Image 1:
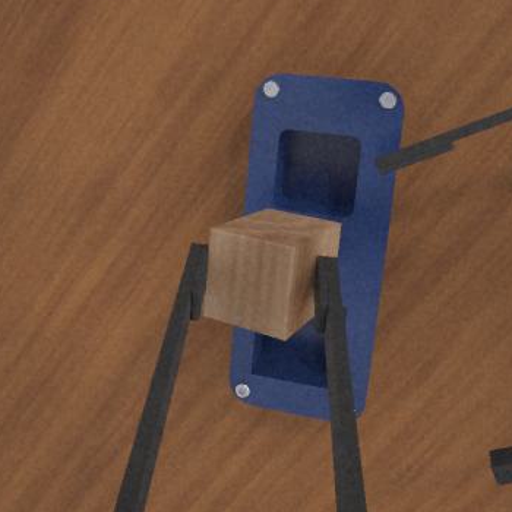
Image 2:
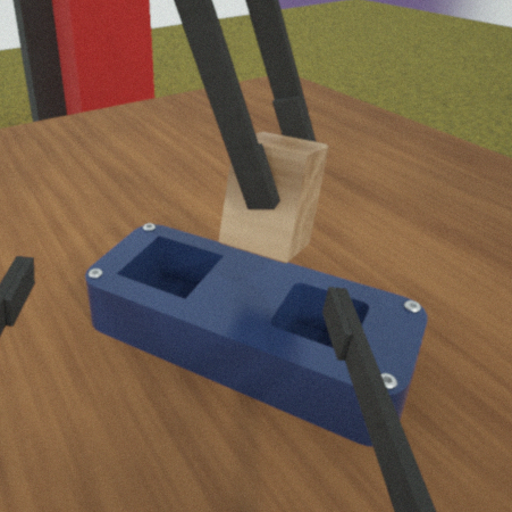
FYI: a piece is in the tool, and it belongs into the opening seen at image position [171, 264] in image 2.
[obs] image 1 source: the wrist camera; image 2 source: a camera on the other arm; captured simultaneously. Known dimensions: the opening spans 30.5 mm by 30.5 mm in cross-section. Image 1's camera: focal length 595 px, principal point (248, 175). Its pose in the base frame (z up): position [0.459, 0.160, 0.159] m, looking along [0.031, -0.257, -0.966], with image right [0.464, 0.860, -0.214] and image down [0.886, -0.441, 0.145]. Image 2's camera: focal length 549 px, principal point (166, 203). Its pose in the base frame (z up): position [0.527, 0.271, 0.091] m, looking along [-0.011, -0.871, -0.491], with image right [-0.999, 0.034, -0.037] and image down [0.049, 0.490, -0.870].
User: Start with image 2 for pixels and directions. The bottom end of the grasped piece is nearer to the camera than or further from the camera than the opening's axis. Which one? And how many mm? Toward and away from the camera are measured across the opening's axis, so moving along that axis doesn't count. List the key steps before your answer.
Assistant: Image 2: leading end at (264, 244), opening at (171, 264)
Image 1: leading end at (300, 253), opening at (297, 341)
Let g be the gap along the axis, d the offset away from image 2's camera, and s the offset to the right in image 2
s ≈ 33.7 mm
In image 2 it looks 5.6 mm out along the axis: 0.81 g + 0.58 d - 0.06 s = 5.6
In image 1 it looks -7.4 mm across the axis (right is positive): -0.79 d - 0.61 s = -7.4
Solving: g = 21.3 mm, d = -16.7 mm
Answer: Nearer, 16.7 mm

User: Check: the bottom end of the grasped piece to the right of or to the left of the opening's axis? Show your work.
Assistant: Leading end at (264, 244), opening at (171, 264)
Gap along the axis ≈ 21.3 mm
Pushed straight in, it lands at (261, 294)
Its miss has a component of 90.7 px to the right
Scale that way ≈ 2.69 px/mm
Offset = 90.7 / 2.69 = 33.7 mm
Answer: Right

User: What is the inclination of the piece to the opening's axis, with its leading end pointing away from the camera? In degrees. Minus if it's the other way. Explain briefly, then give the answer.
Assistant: If it were straight, the piece would be seen about 56° from end-on
It's seen about 70° from end-on
Its rear end leans 70 - 56 = 14° further from the camera, so its leading end points nearer to the camera
Answer: -14

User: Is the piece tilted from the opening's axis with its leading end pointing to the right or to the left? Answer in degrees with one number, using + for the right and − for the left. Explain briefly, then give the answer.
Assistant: Leading end at (264, 244)
30 mm back along its center line: (279, 157)
If it were straight, that would be at (269, 163)
The difference has a component of 12.4 px to the right
At about 3.2 px/mm, that's 12.4 / 3.2 = 3.9 mm
Its rear end leans asin(3.9 / 30) = 7° that way, so its leading end points to the left
Answer: -7
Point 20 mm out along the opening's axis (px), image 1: (289, 368)
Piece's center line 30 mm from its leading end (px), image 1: (255, 278)
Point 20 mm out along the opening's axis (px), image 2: (169, 220)
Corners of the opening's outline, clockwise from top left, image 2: (116, 274), (158, 235), (223, 255), (185, 299)
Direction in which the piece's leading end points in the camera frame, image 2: [-0.11, 0.95, 0.29]
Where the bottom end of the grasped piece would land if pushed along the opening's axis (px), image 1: (308, 236)
